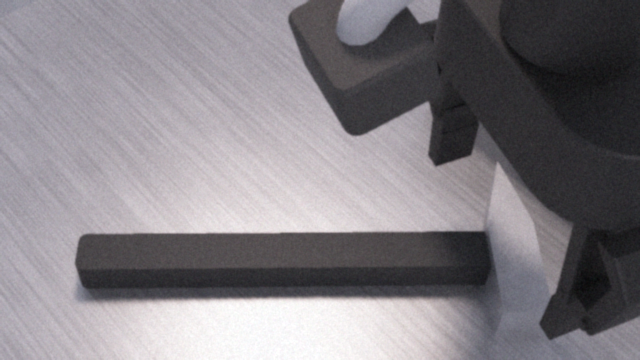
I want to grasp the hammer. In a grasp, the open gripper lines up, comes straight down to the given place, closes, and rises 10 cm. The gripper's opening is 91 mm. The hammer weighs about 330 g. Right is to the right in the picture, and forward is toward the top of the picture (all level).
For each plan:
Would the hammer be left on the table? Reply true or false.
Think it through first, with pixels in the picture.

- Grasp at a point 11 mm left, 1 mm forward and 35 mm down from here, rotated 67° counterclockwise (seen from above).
Open fingertips: [371, 272] and [560, 274]
Their height above the table: 14 mm
Way in: a finger hits the hammer at [370, 252].
Answer: true
